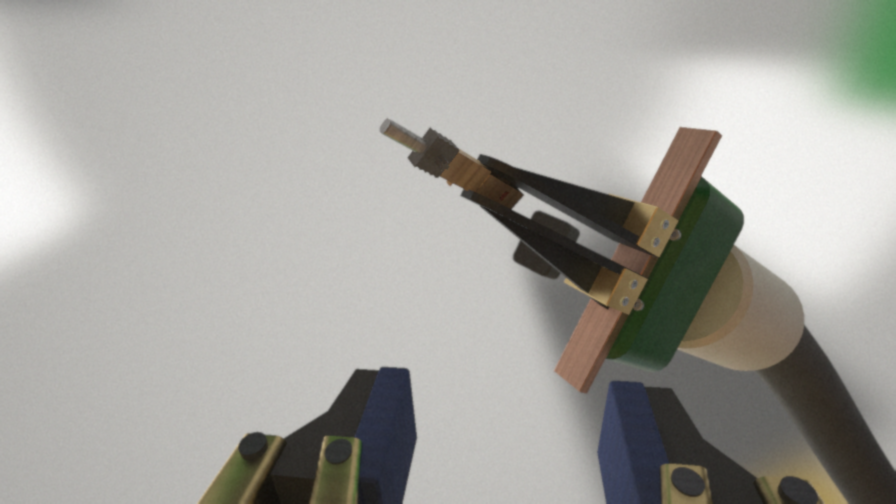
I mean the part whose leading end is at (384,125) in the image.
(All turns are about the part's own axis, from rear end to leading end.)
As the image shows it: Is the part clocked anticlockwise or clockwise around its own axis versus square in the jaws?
clockwise
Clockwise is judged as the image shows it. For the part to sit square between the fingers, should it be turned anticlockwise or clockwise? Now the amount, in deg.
anticlockwise, 20°
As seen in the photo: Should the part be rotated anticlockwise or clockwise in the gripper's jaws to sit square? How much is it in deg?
anticlockwise, 20°
